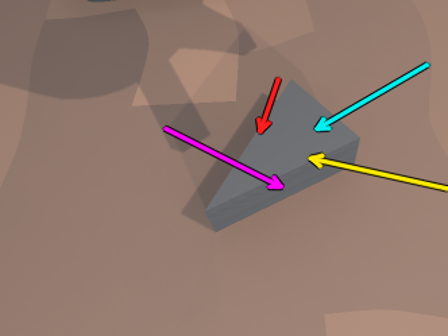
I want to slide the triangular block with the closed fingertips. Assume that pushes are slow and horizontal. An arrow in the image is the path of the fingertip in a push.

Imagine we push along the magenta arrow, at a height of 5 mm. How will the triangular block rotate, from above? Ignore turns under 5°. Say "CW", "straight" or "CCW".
CCW
